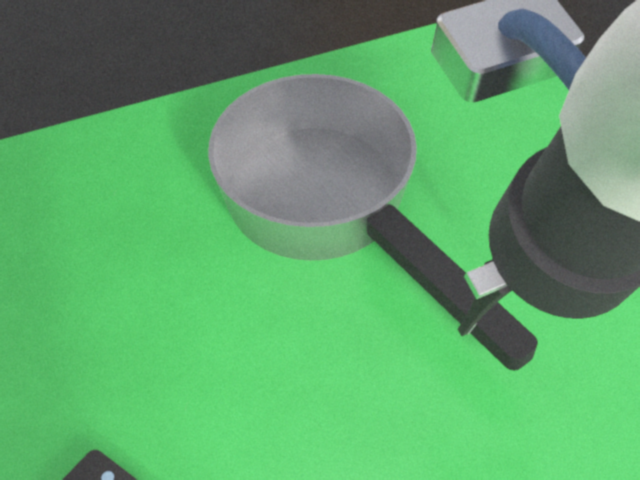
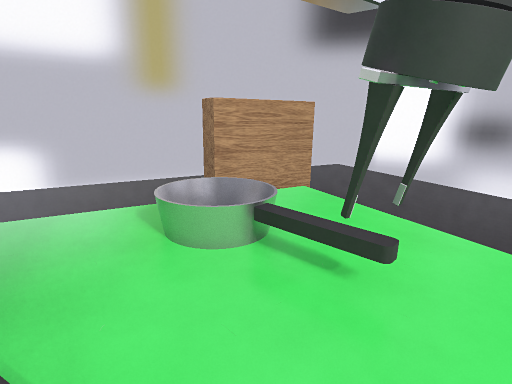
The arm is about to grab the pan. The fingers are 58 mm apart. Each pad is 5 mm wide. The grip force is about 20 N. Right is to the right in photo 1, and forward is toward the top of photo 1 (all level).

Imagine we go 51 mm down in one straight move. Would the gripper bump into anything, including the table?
No
